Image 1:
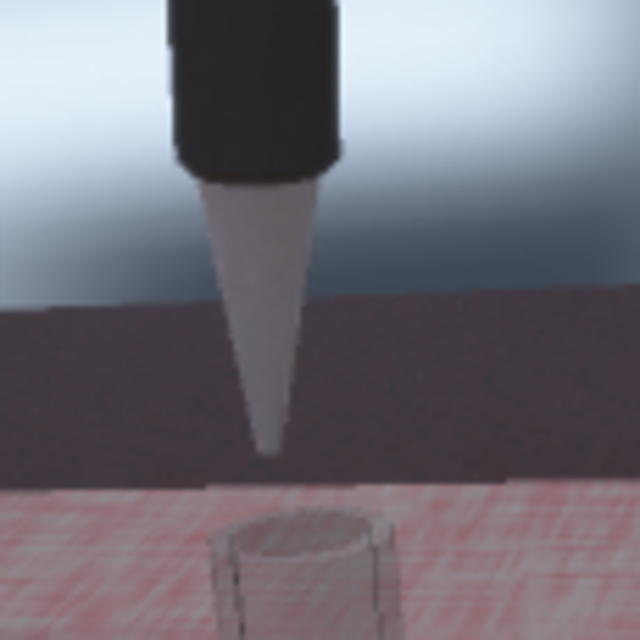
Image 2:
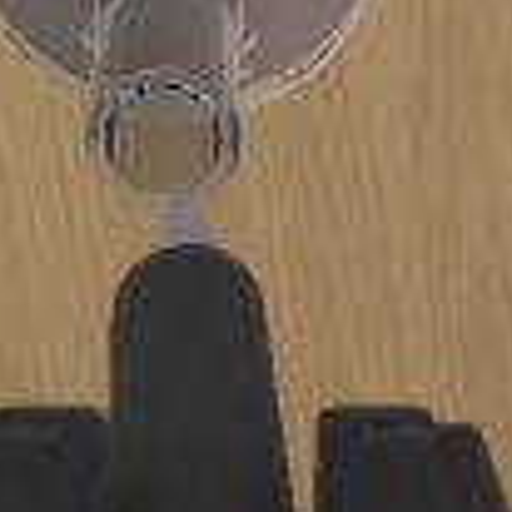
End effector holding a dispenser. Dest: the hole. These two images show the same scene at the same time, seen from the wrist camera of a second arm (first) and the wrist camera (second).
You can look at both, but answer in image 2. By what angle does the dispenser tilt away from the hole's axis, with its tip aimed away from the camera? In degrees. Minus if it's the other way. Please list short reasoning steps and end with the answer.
If it were straight, the dispenser would be seen about 29° from end-on
It's seen about 25° from end-on
Its back end leans 29 - 25 = 4° toward the camera, so its tip points away from the camera
Answer: 4
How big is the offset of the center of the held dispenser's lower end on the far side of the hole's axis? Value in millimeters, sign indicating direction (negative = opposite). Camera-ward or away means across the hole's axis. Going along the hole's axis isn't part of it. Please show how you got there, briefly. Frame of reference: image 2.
Image 2: tip at (180, 192), hole at (162, 139)
Image 1: tip at (269, 451), hole at (301, 533)
Let g be the gap along the axis, d the offset away from image 2's camera, and s the offset to the right in image 2
s ≈ 1.7 mm
In image 2 it looks 4.1 mm out along the axis: 0.47 g + 0.88 d - 0.01 s = 4.1
In image 1 it looks 6.0 mm out along the axis: 0.96 g + 0.1 d - 0.27 s = 6.0
Solving: g = 6.6 mm, d = 1.1 mm
Answer: 1.1
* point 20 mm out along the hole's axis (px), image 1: (272, 257)
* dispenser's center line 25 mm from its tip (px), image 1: (255, 88)
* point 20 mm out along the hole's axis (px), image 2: (156, 268)
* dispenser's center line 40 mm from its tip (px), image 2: (198, 483)
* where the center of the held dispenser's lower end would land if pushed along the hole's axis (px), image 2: (181, 152)
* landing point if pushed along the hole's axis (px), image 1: (278, 540)
